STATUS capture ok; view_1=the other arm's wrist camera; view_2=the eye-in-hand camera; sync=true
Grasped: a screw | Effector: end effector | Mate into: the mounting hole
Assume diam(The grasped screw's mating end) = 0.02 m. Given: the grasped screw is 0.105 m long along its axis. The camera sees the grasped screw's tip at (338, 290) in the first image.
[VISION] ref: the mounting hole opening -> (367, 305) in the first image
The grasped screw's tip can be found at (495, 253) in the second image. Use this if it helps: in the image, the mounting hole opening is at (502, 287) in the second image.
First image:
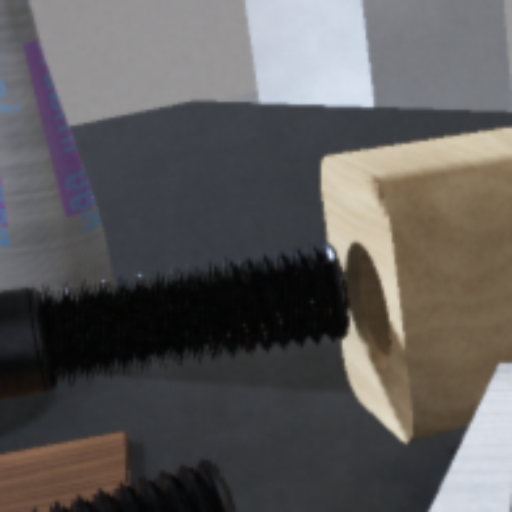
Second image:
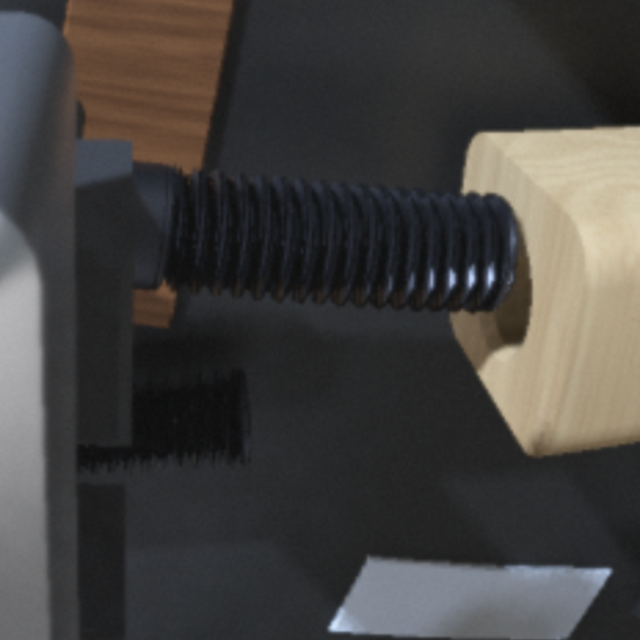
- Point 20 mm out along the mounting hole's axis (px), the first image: (265, 327)
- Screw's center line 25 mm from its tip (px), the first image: (207, 311)
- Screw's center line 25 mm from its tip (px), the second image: (348, 244)
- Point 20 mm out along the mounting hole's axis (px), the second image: (387, 294)
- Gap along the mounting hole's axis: 3.1 mm
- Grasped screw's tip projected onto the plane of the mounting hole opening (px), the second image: (512, 252)
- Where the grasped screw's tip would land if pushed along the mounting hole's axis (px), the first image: (354, 287)
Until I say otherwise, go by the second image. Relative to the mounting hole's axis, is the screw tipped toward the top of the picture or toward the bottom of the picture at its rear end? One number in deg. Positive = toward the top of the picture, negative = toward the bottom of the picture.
6
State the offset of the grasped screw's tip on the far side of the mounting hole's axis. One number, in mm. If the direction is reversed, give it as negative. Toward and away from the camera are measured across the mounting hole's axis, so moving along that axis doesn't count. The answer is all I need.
-5.1
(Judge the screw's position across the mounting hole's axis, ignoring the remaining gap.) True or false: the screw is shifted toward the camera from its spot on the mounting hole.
True
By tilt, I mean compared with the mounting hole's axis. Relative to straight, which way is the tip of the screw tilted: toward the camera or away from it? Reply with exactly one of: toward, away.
away
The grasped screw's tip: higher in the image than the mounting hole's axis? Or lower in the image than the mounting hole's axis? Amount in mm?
Higher, 5.6 mm
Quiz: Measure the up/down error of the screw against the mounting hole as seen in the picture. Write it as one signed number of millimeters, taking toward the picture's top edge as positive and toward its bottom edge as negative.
+5.6 mm
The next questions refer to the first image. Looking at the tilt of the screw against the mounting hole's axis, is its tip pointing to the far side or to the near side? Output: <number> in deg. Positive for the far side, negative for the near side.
-6
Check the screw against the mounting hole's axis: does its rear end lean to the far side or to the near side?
Far side
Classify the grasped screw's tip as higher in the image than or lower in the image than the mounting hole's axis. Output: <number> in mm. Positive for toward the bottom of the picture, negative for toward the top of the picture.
-4.0
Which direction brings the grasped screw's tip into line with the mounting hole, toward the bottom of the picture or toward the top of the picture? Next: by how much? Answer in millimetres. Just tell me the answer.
Down, 4.0 mm
